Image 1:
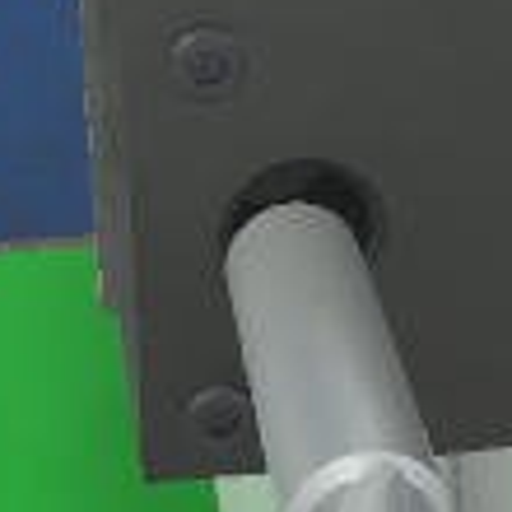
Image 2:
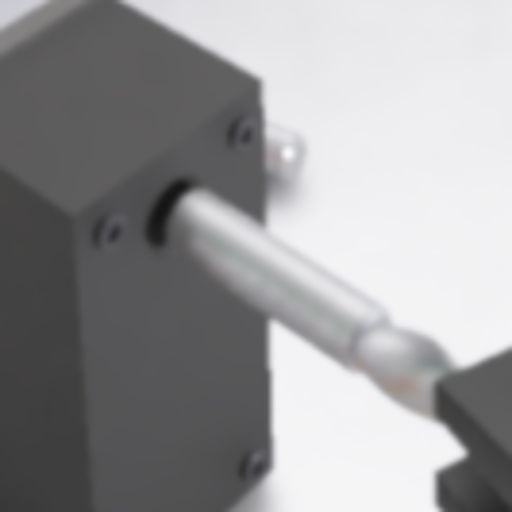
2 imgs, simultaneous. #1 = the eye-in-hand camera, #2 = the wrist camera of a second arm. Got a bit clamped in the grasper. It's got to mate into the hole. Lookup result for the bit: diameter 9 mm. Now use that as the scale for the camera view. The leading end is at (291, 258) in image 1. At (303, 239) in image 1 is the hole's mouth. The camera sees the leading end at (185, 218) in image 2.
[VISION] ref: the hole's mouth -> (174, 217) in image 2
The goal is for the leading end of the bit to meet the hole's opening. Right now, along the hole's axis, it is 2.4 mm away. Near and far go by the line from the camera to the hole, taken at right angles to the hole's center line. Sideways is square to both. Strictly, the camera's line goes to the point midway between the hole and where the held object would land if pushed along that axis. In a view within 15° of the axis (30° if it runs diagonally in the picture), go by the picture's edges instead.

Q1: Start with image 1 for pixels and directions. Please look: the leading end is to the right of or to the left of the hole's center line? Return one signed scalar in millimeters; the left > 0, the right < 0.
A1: 1
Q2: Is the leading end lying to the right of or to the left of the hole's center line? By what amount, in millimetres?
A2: 1 mm left
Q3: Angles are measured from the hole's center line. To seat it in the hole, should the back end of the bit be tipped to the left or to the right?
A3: right
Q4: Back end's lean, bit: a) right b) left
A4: b
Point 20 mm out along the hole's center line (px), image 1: (356, 378)
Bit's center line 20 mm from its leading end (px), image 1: (335, 412)
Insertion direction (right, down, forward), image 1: [0.05, -0.29, 0.96]
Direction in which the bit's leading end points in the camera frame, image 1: [0.07, -0.32, 0.95]
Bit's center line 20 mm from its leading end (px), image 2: (298, 293)
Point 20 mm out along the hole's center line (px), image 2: (287, 291)
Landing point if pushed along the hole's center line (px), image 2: (172, 210)
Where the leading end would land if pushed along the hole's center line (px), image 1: (286, 244)
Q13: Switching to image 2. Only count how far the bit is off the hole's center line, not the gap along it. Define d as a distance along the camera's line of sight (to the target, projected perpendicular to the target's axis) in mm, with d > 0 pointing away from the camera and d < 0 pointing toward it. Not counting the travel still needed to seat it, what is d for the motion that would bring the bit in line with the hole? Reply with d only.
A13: 1
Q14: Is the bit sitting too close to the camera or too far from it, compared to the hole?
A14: Too close
